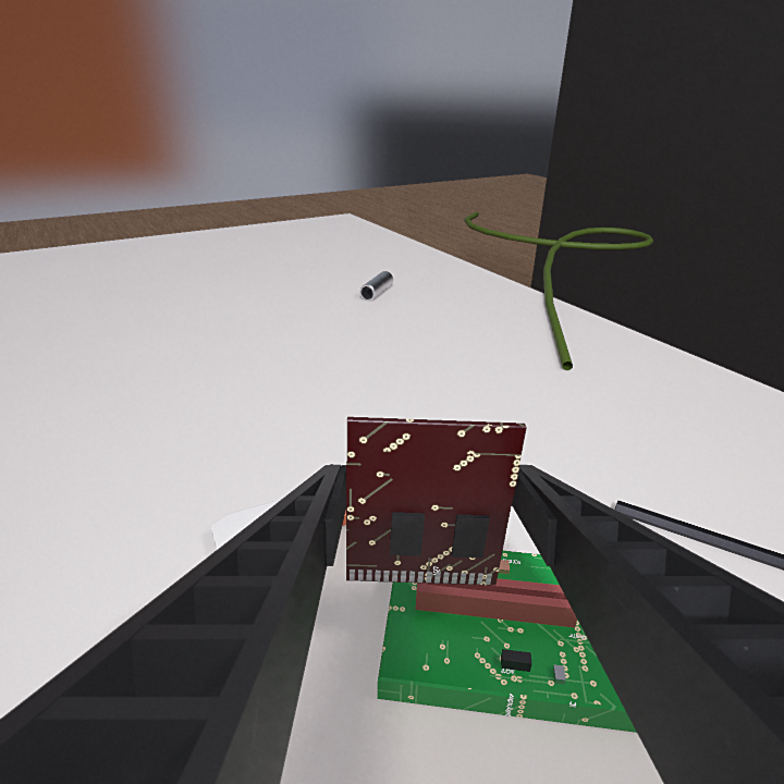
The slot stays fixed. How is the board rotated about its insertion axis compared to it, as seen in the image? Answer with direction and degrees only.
counterclockwise 7 degrees
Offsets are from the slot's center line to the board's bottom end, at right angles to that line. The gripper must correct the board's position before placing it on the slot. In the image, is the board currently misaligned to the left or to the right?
To the left
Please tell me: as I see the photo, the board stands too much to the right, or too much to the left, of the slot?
Too much to the left
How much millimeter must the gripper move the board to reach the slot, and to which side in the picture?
18.5 mm to the right
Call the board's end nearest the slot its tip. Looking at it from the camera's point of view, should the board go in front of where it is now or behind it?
behind
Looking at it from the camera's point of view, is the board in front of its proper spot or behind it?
front
